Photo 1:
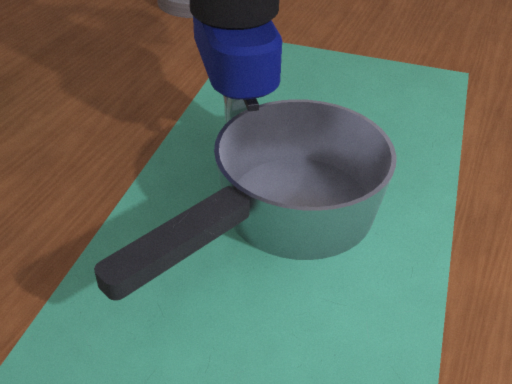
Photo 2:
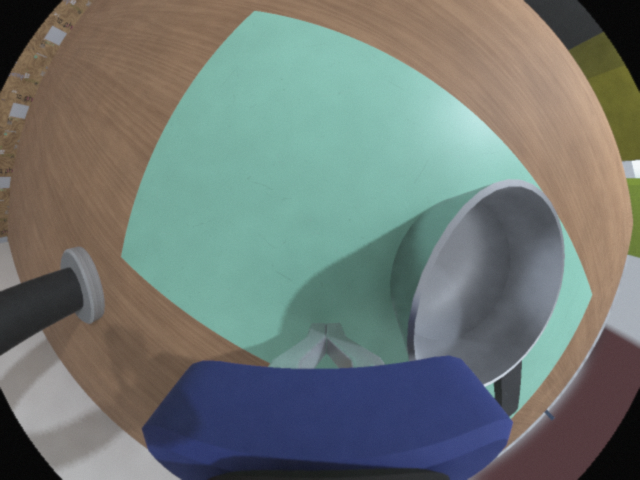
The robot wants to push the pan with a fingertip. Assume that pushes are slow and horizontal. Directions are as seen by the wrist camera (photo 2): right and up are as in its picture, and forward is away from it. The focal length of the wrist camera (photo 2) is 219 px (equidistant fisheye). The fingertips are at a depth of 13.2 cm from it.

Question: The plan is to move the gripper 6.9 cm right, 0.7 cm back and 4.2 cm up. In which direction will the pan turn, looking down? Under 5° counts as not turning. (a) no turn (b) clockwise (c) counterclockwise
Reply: b
